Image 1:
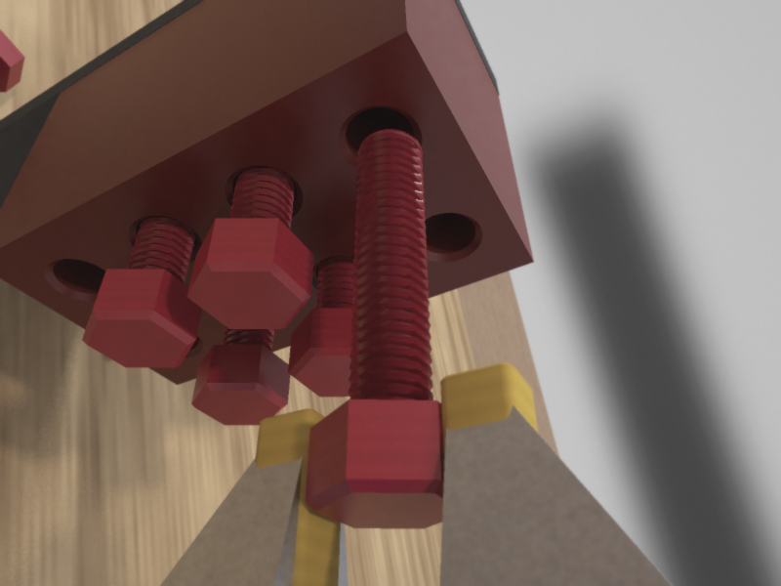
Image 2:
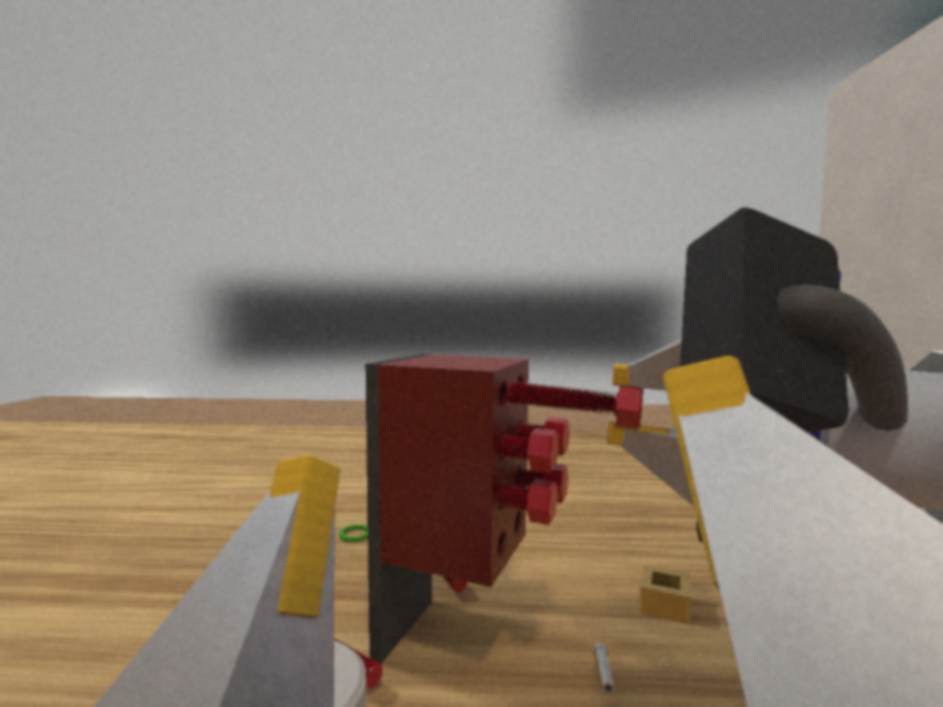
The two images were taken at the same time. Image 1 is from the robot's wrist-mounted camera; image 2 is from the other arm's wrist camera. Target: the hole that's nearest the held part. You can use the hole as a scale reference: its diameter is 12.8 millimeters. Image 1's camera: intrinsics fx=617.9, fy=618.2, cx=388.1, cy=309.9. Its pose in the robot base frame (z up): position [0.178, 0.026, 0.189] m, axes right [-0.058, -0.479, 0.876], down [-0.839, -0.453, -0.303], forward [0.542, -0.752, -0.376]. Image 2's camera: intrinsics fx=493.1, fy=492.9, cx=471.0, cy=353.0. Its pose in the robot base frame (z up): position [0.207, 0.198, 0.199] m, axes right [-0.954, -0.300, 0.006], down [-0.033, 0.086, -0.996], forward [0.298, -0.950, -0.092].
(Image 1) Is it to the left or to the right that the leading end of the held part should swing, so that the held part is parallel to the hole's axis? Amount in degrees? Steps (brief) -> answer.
Leading end at (390, 153)
50 mm back along its center line: (390, 409)
If it were straight, that would be at (397, 397)
The difference has a component of 6.9 px to the left
At about 7.44 px/mm, that's 6.9 / 7.44 = 0.9 mm
Its rear end leans asin(0.9 / 50) = 1° that way, so its leading end points to the right
Answer: left, 1 degree
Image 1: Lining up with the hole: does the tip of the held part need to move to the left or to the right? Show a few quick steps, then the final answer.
Leading end at (390, 153), hole at (380, 141)
Gap along the axis ≈ 3.2 mm
Pushed straight in, it lands at (389, 142)
Its miss has a component of 9.7 px to the right
Scale that way ≈ 5.44 px/mm
Offset = 9.7 / 5.44 = 1.8 mm
Answer: left
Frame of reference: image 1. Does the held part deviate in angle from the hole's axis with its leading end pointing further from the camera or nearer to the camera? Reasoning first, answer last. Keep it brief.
Leading end at (390, 153)
50 mm back along its center line: (390, 409)
If it were straight, that would be at (397, 397)
The difference has a component of 12.7 px further from the camera
At about 3.58 px/mm, that's 12.7 / 3.58 = 3.5 mm
Its rear end leans asin(3.5 / 50) = 4° that way, so its leading end points nearer to the camera
Answer: nearer
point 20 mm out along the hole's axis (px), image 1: (381, 218)
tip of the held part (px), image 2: (510, 392)
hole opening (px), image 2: (503, 394)
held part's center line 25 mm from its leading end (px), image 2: (559, 397)
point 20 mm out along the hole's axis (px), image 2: (542, 397)
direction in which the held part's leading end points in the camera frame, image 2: [-0.94, -0.09, 0.32]
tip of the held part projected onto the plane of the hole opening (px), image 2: (504, 391)
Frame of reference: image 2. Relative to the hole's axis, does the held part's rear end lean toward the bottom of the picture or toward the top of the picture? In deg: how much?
down, 2 degrees
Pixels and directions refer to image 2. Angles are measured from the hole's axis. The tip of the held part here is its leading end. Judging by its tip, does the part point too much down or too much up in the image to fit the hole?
up
